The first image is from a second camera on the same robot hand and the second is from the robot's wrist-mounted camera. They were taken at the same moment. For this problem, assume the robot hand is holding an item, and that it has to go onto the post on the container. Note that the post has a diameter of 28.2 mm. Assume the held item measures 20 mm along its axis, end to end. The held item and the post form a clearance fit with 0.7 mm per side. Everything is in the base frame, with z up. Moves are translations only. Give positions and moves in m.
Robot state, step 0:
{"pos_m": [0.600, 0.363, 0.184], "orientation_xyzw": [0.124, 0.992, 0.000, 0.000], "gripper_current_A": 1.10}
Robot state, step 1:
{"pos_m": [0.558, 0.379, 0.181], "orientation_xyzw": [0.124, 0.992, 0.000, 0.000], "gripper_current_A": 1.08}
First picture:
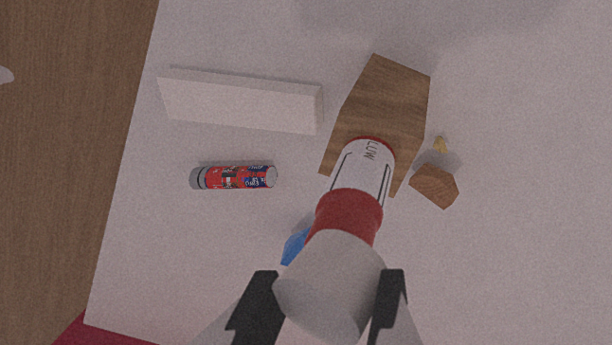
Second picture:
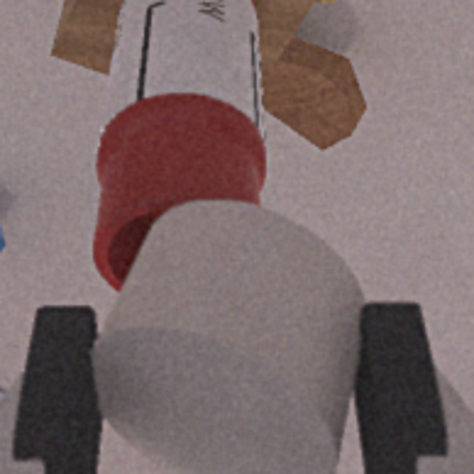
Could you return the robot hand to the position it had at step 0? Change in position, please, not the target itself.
[0.042, -0.016, 0.003]
